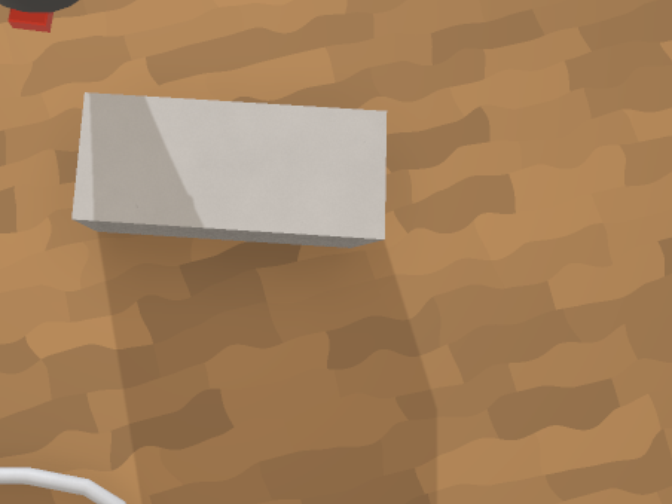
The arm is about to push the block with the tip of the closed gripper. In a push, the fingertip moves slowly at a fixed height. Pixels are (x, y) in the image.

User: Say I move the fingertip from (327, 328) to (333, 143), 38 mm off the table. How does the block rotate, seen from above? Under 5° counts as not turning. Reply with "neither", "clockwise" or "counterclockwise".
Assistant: counterclockwise

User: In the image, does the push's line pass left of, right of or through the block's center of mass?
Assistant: Right of it

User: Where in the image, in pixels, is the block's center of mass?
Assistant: (229, 176)
